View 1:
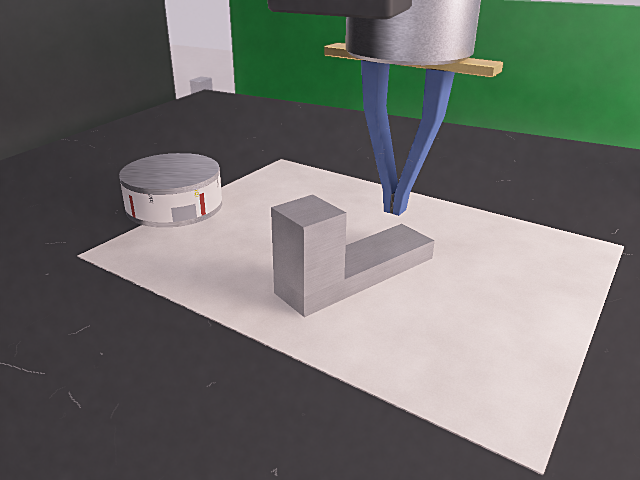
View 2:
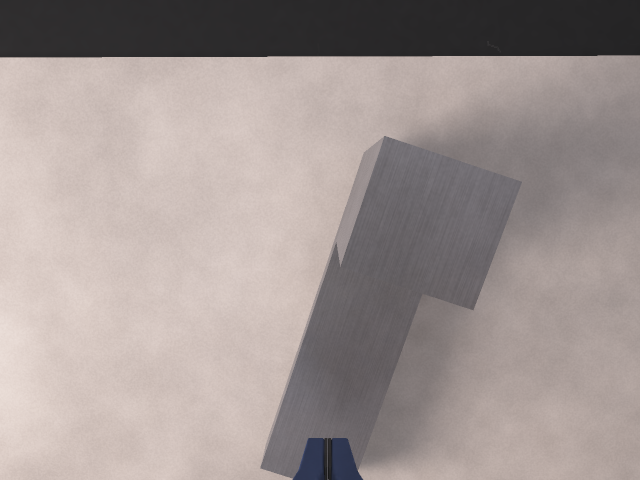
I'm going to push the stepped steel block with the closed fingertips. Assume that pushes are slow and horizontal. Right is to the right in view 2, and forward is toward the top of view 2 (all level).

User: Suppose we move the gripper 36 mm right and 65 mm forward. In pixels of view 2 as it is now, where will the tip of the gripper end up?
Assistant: [451, 249]

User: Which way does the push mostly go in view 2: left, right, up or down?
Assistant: up

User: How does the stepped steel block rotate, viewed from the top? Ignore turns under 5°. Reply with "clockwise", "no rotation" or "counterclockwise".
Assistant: counterclockwise

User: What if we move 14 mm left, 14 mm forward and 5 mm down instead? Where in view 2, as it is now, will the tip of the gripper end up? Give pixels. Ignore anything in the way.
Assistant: [284, 406]

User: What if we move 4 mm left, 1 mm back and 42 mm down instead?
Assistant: [318, 400]
